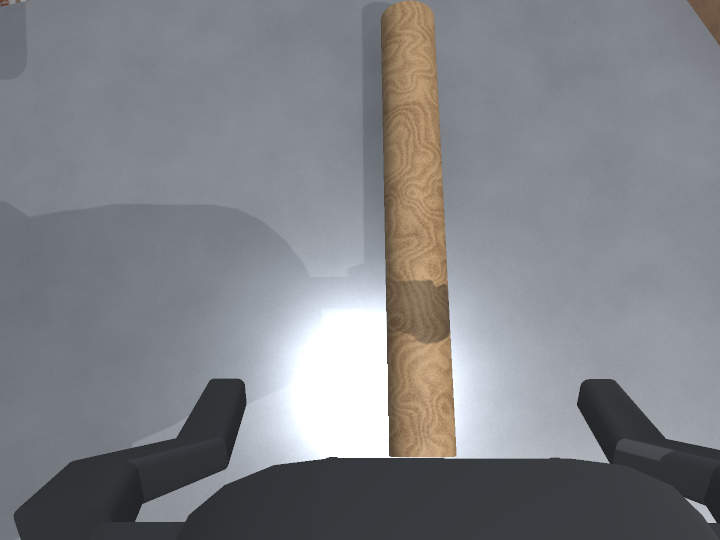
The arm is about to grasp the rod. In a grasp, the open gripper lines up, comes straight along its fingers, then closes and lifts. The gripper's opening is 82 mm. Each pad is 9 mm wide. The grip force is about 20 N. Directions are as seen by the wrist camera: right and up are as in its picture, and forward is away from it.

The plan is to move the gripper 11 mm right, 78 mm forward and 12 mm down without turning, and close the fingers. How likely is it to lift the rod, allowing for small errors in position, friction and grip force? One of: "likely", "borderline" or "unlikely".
likely

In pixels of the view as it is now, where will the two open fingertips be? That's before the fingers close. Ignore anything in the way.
(316, 379) and (528, 380)

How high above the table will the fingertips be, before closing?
8 mm
